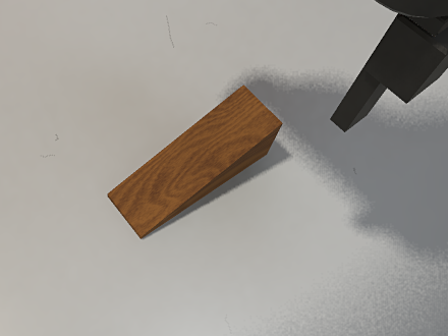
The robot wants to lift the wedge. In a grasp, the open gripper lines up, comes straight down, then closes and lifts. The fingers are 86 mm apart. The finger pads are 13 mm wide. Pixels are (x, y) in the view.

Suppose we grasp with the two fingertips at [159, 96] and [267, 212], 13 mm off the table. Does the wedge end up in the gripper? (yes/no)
yes
